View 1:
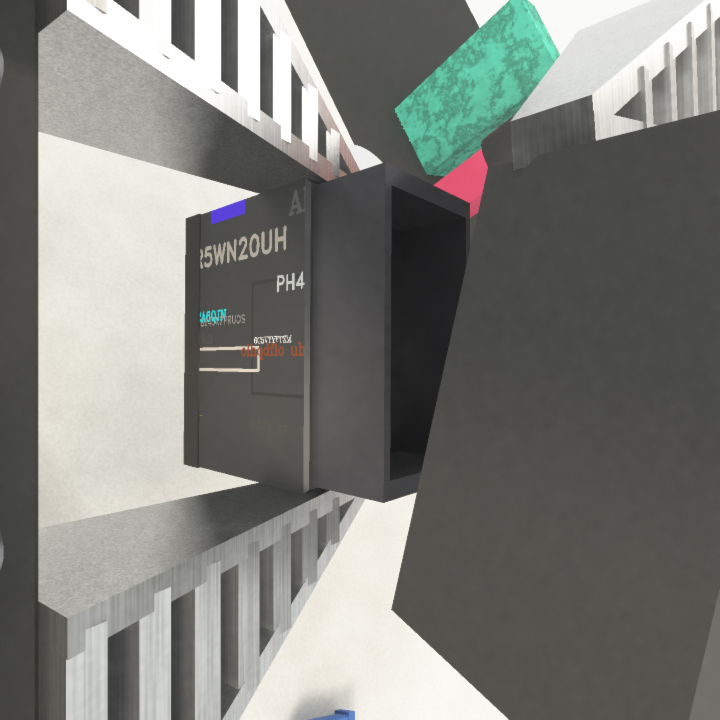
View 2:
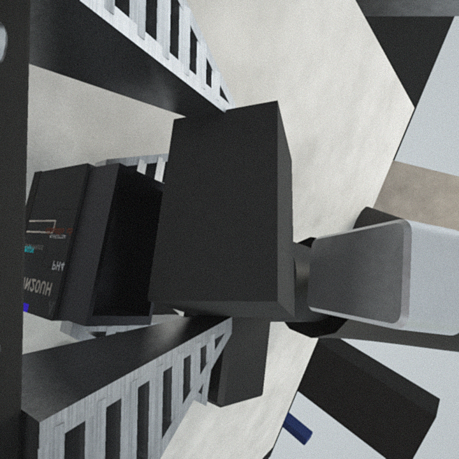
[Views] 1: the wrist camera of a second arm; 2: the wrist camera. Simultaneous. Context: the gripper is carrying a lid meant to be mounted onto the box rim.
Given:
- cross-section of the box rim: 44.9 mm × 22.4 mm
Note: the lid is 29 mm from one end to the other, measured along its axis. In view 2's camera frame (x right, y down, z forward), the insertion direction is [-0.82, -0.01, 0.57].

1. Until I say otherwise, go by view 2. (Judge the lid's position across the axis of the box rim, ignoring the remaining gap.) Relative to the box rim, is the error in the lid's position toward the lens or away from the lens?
Away from the lens
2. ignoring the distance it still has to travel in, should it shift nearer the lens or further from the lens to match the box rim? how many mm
nearer the lens, 4.8 mm
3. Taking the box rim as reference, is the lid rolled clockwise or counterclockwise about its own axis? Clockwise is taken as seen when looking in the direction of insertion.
Clockwise
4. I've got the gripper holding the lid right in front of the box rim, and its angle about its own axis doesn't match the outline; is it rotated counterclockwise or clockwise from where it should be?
It's rotated 8° clockwise from where it should be.
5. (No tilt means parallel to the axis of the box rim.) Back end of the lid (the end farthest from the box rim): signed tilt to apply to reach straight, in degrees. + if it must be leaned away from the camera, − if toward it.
-17°
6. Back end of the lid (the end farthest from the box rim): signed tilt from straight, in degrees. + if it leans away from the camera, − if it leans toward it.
17°
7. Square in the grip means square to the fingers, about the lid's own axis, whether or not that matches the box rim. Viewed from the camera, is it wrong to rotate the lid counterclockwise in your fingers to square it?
No
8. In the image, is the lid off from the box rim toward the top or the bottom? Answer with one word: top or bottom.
top
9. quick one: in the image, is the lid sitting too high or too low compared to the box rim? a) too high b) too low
a
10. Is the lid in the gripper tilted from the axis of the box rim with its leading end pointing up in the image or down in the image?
Down
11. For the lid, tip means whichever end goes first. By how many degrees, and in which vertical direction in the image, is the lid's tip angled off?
5° down
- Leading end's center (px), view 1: [517, 404]
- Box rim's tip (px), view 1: [431, 335]
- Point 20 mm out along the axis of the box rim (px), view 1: [570, 330]
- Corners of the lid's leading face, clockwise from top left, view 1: [485, 168], [619, 240], [541, 588], [389, 608]
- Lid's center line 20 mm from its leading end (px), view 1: [690, 449]
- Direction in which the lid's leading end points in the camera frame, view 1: [-0.53, -0.13, 0.84]
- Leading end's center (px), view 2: [184, 220]
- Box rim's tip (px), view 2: [135, 248]
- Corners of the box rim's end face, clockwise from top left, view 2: [119, 162], [174, 188], [150, 325], [85, 326]
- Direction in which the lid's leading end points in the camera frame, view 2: [-0.95, 0.06, 0.30]
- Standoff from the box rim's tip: 14.7 mm
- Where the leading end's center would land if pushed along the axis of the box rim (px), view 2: [149, 220]
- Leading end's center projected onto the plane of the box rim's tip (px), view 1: [419, 398]
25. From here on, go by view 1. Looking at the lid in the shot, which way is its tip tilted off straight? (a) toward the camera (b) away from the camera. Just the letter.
b
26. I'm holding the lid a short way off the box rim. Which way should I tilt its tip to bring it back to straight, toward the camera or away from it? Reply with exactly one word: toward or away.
toward
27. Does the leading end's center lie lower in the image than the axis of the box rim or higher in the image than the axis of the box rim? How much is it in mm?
Lower, 9.2 mm
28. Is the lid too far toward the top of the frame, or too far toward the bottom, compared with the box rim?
Too far toward the bottom
